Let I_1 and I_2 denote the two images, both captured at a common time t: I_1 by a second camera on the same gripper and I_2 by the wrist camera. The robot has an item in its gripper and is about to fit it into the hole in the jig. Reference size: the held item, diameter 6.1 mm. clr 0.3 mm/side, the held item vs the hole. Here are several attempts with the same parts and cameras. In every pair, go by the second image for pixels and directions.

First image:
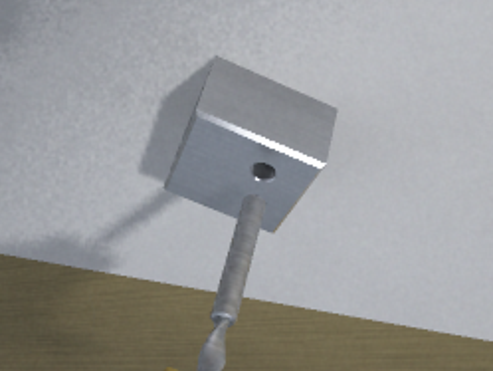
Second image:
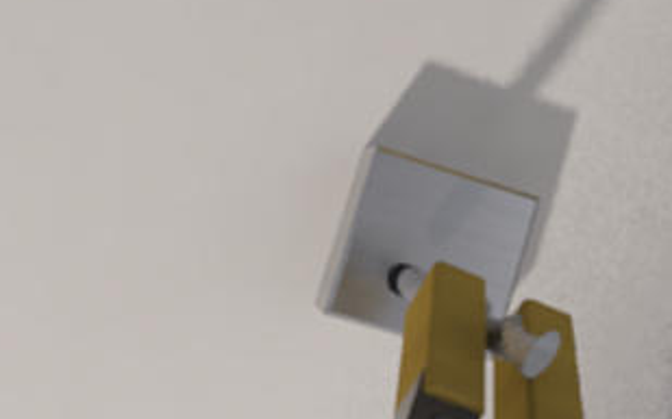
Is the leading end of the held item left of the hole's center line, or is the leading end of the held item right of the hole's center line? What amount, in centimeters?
0.0 cm

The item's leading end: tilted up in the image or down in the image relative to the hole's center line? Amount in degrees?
1.0° up

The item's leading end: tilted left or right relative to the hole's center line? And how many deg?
0.4° right
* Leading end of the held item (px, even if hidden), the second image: [413, 282]
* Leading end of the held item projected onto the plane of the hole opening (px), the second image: [404, 278]
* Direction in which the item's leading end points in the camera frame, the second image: [-0.24, 0.05, 0.97]

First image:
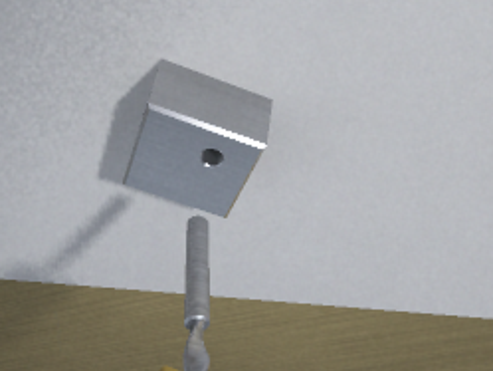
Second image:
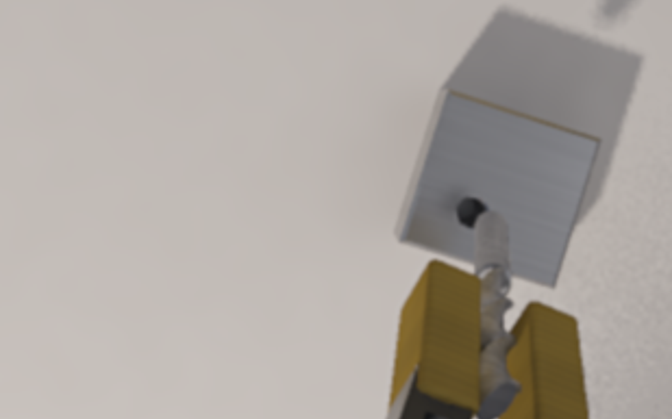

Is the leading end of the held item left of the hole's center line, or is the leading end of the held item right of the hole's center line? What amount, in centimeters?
0.0 cm

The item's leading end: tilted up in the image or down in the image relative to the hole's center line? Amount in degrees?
8.0° up

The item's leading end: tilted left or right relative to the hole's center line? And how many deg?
8.2° right
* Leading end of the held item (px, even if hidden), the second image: [491, 225]
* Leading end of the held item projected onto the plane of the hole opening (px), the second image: [473, 213]
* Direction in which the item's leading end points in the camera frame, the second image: [0.00, -0.15, 0.99]

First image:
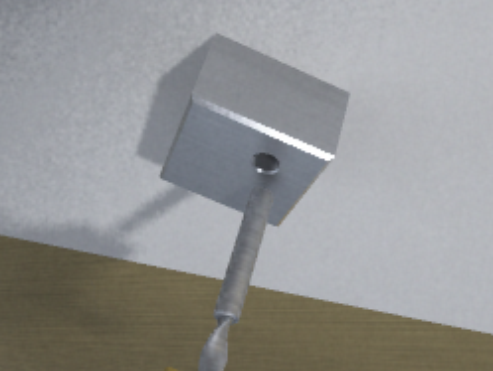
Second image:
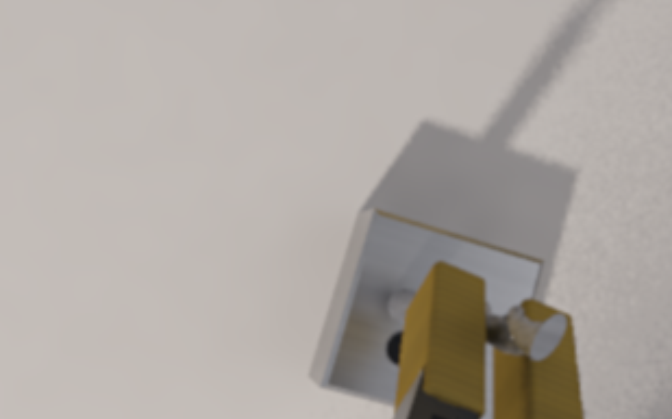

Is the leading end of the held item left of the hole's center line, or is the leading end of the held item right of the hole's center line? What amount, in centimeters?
0.1 cm left

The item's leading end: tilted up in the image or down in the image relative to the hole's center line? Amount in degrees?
0.0°

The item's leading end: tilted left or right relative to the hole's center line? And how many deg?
0.0°
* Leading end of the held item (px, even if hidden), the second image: [403, 305]
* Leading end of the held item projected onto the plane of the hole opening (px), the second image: [401, 304]
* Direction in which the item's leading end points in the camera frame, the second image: [-0.28, 0.12, 0.95]

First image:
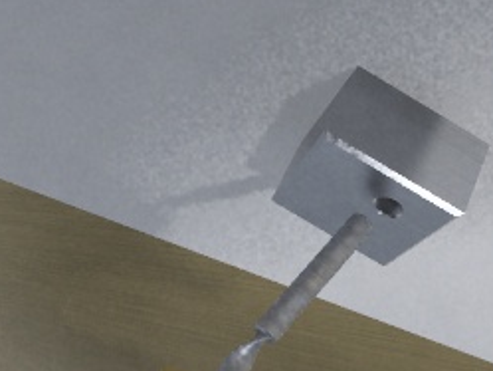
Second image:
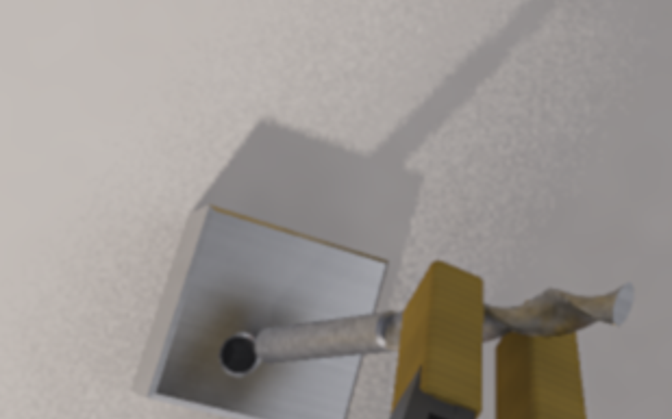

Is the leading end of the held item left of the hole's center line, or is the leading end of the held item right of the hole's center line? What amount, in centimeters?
0.4 cm right

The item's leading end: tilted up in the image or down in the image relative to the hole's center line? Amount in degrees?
4.5° down

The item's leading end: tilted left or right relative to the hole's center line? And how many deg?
15.3° left
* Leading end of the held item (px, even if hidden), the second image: [268, 345]
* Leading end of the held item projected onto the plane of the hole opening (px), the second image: [261, 345]
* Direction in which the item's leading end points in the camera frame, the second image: [-0.66, 0.21, 0.72]

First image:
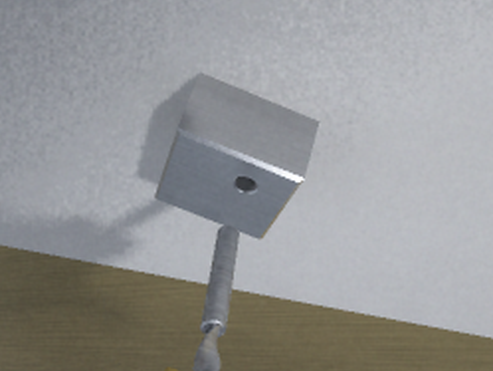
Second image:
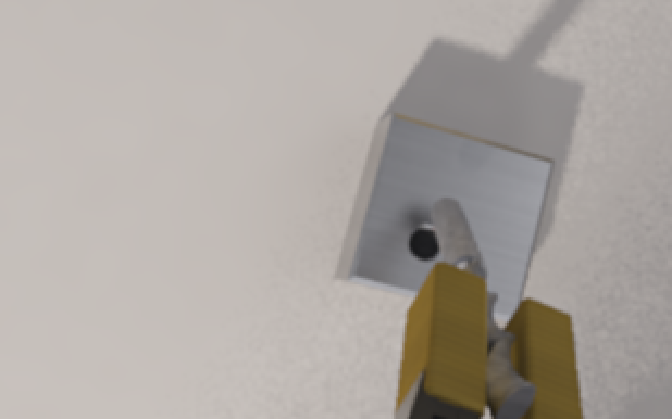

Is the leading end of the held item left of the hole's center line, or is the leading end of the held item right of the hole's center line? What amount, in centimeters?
0.1 cm right

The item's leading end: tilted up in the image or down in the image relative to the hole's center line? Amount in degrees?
17.9° up

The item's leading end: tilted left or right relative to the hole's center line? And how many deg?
7.7° right
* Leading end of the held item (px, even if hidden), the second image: [446, 212]
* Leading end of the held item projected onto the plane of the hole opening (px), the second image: [431, 214]
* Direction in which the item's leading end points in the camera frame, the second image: [-0.13, -0.19, 0.97]
